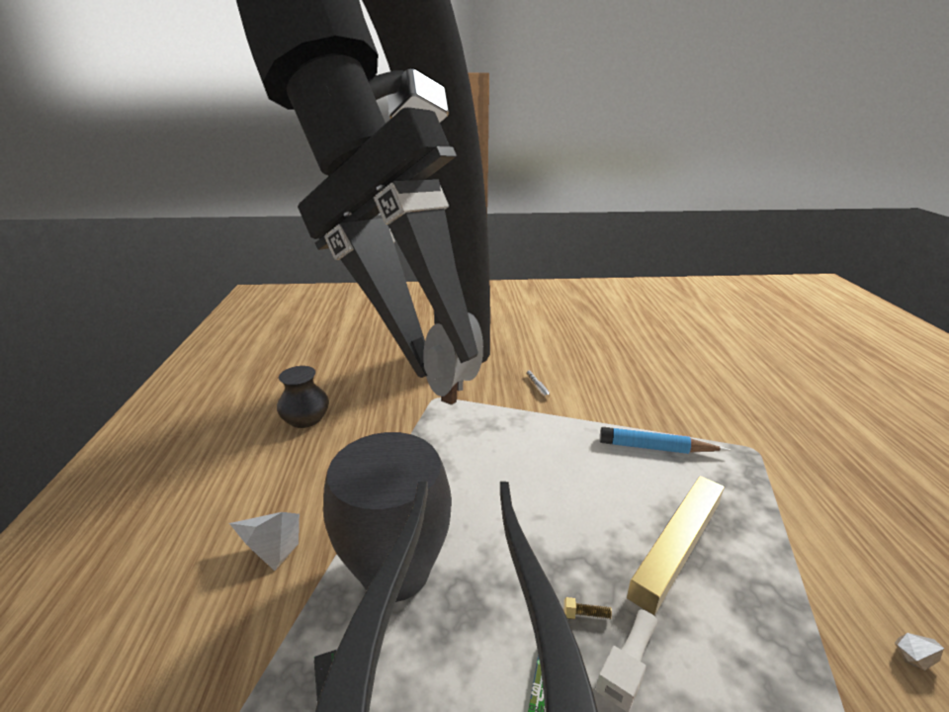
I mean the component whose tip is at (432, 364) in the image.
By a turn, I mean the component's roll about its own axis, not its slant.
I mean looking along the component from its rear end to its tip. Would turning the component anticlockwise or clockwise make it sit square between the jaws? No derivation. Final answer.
clockwise
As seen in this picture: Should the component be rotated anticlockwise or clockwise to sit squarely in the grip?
anticlockwise
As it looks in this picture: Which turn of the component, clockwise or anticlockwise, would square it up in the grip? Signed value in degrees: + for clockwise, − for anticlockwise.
-31
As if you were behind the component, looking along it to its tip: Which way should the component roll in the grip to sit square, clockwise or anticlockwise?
clockwise
